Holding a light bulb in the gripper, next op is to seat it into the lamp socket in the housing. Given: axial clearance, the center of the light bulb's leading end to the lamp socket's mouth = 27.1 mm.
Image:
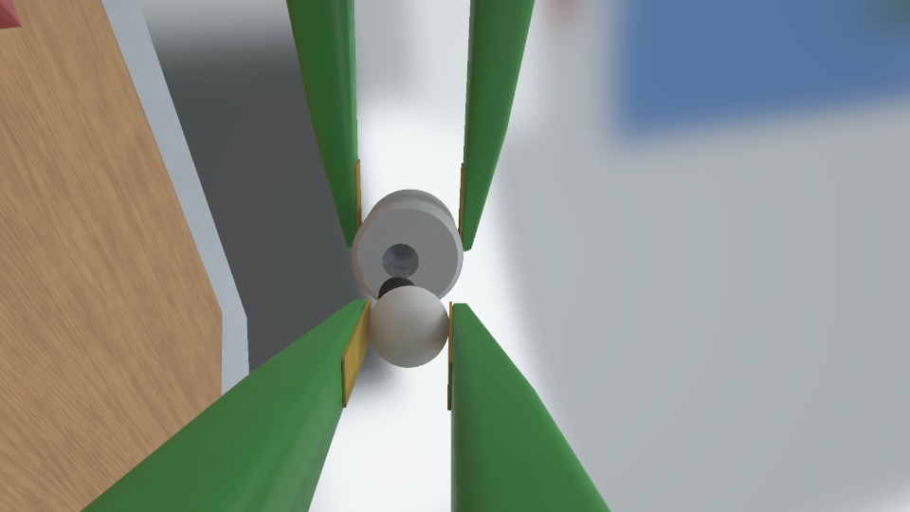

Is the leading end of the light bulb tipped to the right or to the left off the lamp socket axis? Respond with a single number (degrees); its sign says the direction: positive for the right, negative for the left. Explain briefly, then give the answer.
Leading end at (397, 293)
30 mm back along its center line: (409, 327)
If it were straight, that would be at (392, 325)
The difference has a component of 17.1 px to the right
At about 3.34 px/mm, that's 17.1 / 3.34 = 5.1 mm
Its tail end leans asin(5.1 / 30) = 10° that way, so its leading end points to the left
Answer: -10
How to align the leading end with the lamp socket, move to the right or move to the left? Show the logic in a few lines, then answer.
Leading end at (397, 293), lamp socket at (400, 261)
Gap along the axis ≈ 27.1 mm
Pushed straight in, it lands at (400, 273)
Its miss has a component of 2.0 px to the right
Scale that way ≈ 2.46 px/mm
Offset = 2.0 / 2.46 = 0.8 mm
Answer: left
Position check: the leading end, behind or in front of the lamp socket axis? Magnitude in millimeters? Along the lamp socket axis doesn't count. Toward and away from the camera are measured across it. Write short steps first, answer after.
Leading end at (397, 293), lamp socket at (400, 261)
Gap along the axis ≈ 27.1 mm
Pushed straight in, it lands at (400, 273)
Its miss has a component of 11.7 px away from the viewer
Scale that way ≈ 2.36 px/mm
Offset = 11.7 / 2.36 = 5.0 mm
Answer: behind, 5.0 mm
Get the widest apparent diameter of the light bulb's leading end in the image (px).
38 px
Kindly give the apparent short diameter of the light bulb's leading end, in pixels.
35 px
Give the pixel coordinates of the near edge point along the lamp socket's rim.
(403, 244)
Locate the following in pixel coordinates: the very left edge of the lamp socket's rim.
(382, 258)
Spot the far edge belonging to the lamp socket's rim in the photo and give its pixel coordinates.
(397, 278)
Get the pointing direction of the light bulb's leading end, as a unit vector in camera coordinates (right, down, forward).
[-0.23, -0.26, 0.94]
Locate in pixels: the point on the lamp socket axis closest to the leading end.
(397, 280)
